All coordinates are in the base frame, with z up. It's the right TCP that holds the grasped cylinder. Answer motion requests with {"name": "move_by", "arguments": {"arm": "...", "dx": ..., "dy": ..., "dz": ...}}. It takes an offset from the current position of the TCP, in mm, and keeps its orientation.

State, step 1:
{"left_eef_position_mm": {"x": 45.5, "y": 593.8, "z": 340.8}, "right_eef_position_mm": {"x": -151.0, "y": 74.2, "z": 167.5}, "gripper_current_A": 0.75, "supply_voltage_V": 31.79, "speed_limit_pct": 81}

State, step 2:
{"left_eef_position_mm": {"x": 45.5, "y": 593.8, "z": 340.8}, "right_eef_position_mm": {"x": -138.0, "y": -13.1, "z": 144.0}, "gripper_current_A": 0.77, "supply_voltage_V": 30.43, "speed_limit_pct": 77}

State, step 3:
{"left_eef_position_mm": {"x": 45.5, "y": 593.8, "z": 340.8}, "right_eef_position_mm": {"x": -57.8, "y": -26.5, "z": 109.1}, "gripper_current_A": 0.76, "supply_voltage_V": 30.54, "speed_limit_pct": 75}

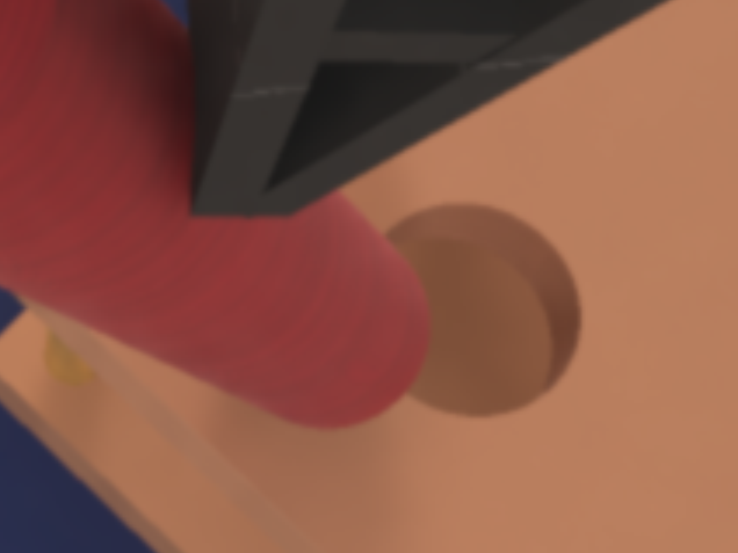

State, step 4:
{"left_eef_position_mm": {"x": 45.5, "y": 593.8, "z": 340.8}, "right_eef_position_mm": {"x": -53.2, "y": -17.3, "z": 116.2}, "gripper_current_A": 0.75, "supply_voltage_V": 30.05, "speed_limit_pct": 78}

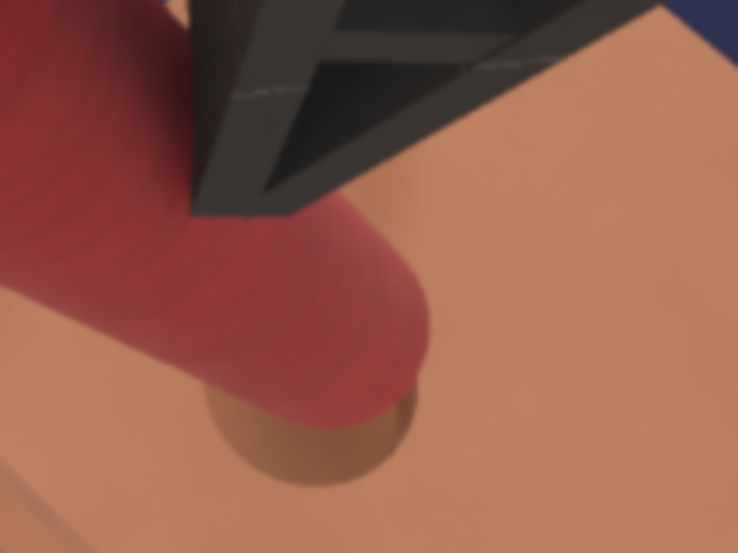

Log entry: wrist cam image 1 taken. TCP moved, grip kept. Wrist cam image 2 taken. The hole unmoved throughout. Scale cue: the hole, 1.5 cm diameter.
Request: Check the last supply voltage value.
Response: 30.05 V

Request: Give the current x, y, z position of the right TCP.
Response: {"x": -53.2, "y": -17.3, "z": 116.2}
